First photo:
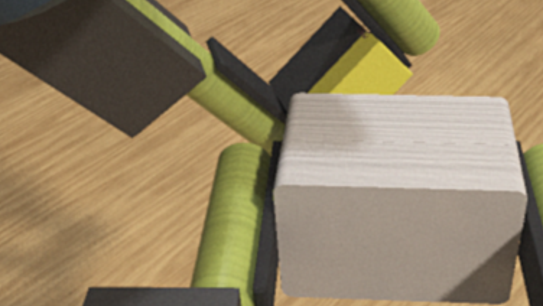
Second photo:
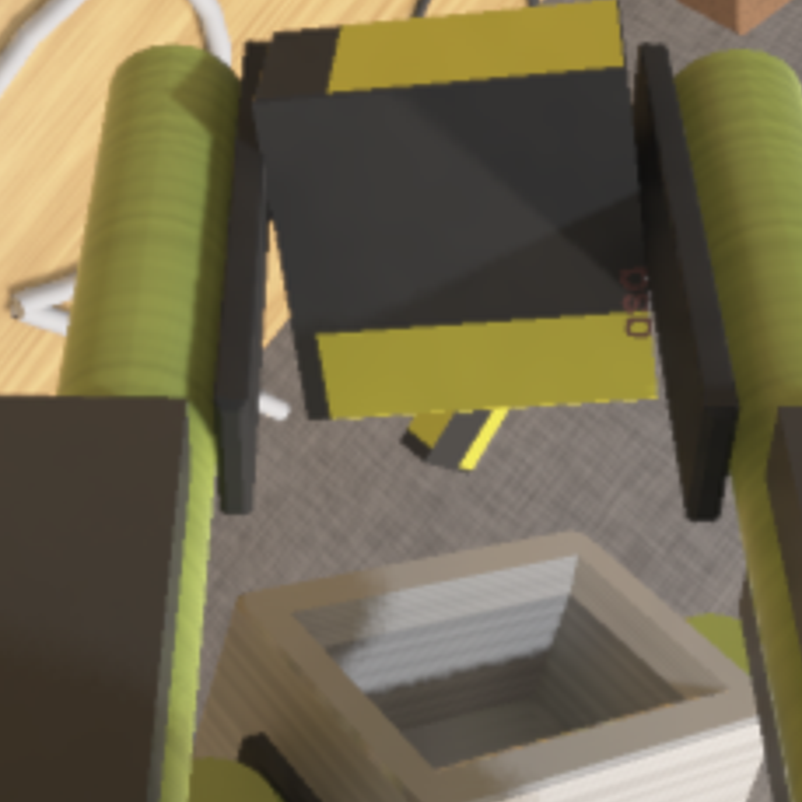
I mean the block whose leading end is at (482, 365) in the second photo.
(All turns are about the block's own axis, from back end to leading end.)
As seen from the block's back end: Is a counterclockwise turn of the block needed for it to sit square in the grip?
Yes
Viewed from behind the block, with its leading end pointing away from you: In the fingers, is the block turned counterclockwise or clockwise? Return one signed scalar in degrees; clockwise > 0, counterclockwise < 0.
+4
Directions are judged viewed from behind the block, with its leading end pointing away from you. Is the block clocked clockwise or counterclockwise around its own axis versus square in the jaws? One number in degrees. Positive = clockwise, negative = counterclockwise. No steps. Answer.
+4
